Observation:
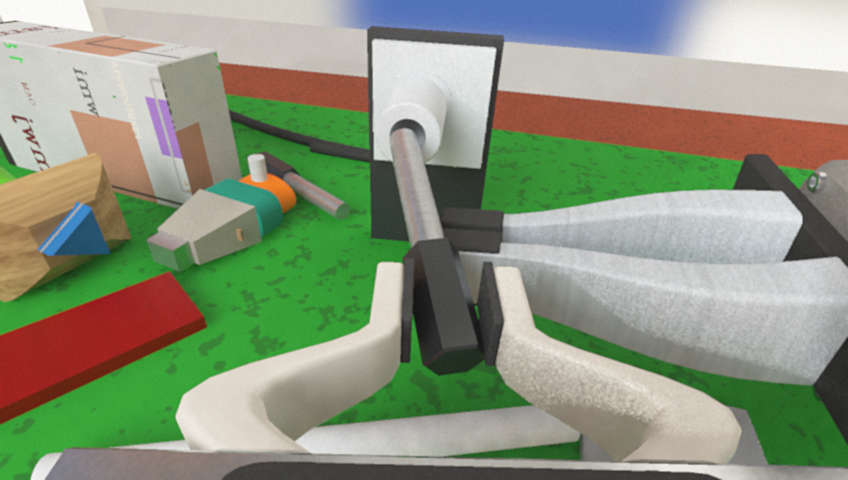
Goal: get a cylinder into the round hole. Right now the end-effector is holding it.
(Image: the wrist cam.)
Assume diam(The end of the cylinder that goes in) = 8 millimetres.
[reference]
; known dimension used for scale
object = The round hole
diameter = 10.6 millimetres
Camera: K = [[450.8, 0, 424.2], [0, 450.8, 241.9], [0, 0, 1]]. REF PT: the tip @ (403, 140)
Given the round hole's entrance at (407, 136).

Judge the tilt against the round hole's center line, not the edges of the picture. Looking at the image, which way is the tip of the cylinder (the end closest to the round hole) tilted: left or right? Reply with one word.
left
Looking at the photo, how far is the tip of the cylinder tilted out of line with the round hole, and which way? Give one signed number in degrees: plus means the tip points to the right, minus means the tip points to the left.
-20°
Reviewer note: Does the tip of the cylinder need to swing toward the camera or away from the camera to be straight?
The tip needs to swing 11° away from the camera.
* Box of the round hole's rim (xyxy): [389, 118, 426, 153]
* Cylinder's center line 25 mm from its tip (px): (418, 203)
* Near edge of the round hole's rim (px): (413, 119)
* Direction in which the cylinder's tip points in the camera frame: [-0.18, -0.76, 0.62]
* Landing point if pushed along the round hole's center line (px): (404, 136)
